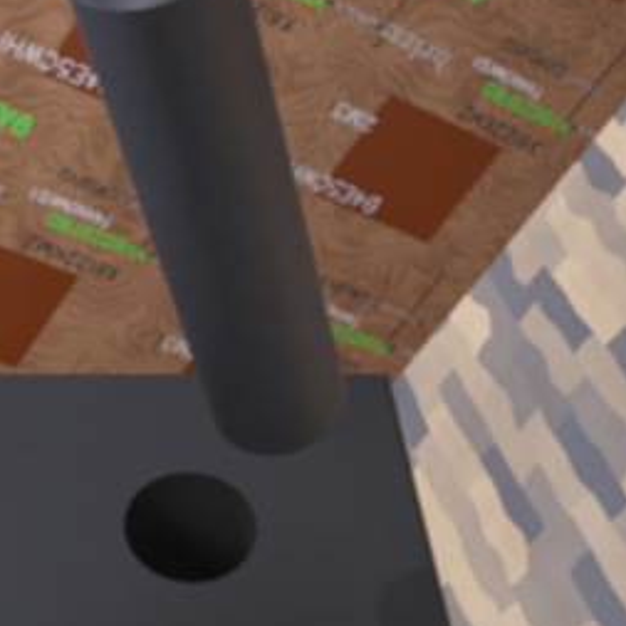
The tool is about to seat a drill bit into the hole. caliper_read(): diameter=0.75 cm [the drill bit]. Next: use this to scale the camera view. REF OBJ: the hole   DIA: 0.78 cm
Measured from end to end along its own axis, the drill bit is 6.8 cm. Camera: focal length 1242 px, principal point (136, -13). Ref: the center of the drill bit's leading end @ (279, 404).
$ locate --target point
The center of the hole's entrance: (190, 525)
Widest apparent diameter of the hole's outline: 133 px
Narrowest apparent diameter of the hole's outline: 111 px
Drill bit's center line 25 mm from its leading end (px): (176, 48)
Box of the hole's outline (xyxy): [124, 472, 256, 582]
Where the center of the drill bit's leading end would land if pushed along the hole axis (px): (271, 524)
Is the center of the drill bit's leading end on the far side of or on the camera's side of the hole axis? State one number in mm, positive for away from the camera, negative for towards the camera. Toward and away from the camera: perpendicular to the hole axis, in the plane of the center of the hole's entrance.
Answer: +1
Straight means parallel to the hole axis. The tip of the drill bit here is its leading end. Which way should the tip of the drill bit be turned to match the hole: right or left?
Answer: Left
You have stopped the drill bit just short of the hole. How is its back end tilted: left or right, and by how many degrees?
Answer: Left, 13.3°
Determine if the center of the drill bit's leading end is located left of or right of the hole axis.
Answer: Right
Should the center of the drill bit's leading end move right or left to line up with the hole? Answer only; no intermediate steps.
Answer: Left
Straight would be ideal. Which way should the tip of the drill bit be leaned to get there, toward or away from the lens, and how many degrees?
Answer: Toward the lens, 8.4°
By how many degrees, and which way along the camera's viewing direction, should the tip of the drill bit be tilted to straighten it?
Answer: 8.4° toward the camera
